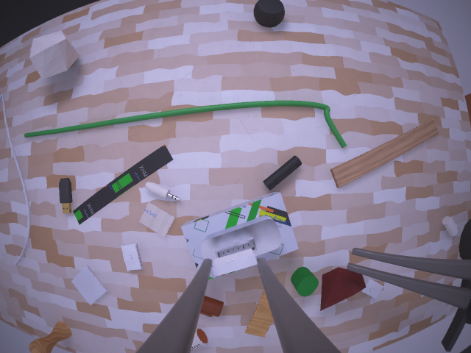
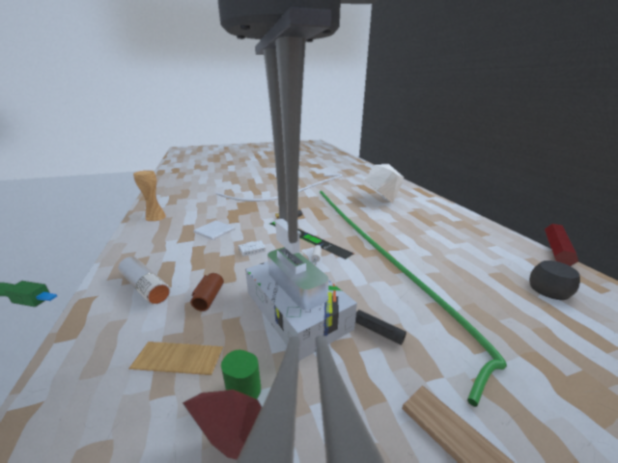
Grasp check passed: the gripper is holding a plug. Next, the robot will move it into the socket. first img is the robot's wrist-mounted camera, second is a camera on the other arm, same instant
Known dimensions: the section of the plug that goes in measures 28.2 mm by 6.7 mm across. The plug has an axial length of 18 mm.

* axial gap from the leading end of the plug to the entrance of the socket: 0.96 cm
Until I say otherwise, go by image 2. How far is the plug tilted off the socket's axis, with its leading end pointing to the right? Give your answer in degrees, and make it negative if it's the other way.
0
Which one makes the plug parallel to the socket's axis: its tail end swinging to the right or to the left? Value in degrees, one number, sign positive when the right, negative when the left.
0
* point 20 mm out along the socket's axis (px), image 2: (290, 234)
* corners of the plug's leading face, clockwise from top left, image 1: (214, 258), (251, 247), (254, 256), (217, 267)
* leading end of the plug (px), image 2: (287, 245)
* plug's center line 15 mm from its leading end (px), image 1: (234, 264)
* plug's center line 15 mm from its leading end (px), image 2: (287, 229)
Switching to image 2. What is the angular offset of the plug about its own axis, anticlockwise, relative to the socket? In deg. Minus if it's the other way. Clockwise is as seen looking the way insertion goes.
-2
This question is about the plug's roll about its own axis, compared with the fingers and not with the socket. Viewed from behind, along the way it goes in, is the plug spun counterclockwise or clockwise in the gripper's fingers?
counterclockwise
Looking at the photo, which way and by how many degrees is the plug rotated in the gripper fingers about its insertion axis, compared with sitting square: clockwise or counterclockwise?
counterclockwise, 17°
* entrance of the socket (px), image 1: (236, 251)
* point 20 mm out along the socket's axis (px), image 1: (236, 259)
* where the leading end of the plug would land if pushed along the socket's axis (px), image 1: (234, 254)
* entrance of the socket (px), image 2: (291, 256)
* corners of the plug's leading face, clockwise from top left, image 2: (276, 239), (283, 237), (300, 252), (292, 254)
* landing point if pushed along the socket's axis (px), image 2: (288, 255)
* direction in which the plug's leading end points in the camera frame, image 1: [-0.01, 0.04, 1.00]
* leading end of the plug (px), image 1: (234, 257)
